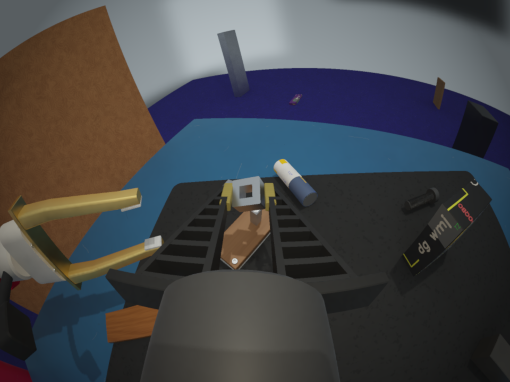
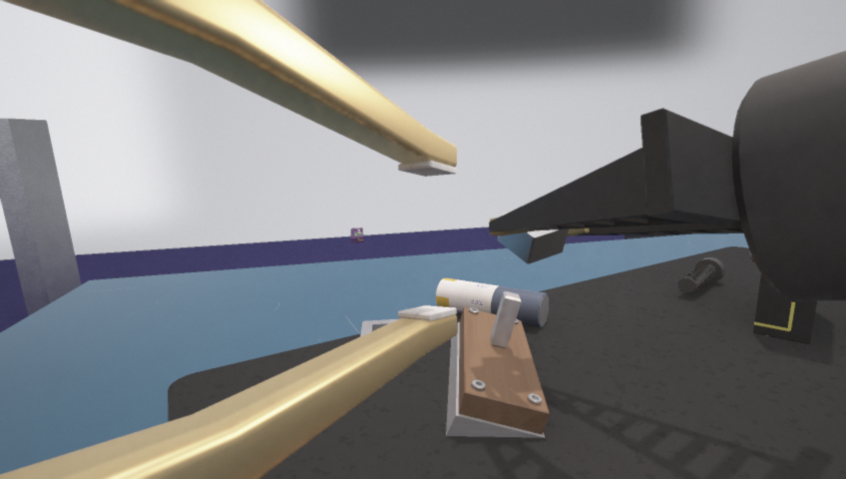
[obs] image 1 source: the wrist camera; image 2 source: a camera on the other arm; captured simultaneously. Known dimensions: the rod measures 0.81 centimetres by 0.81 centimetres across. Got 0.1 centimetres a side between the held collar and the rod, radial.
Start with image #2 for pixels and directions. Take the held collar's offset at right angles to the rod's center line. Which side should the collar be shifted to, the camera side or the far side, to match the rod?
The far side, 5 mm.
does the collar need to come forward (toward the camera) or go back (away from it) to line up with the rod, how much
back, 5 mm
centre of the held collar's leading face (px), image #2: [529, 246]
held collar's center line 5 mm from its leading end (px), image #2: [531, 237]
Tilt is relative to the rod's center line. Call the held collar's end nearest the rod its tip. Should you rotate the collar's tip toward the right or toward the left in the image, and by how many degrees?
Toward the left, 3°
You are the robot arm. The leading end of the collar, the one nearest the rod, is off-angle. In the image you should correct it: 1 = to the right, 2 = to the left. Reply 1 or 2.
2
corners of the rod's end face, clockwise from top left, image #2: [505, 291], [518, 294], [519, 298], [506, 295]
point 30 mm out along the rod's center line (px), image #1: [256, 190]
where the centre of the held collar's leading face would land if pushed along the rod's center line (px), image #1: [252, 213]
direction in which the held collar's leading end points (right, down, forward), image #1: [0.30, 0.37, 0.88]
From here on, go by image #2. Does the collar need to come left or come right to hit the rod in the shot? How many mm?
Left, 1 mm
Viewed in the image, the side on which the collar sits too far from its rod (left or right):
Right
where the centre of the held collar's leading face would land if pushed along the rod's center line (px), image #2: [513, 298]
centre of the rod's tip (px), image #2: [512, 294]
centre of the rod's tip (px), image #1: [255, 209]
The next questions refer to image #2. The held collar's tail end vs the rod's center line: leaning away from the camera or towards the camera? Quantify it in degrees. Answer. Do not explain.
21° towards
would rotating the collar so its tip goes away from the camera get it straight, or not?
no
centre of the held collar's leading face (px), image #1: [251, 197]
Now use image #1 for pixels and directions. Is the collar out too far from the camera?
No
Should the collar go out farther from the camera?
Yes
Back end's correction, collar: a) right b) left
a
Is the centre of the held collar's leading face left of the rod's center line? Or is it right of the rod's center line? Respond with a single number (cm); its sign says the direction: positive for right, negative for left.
-0.3
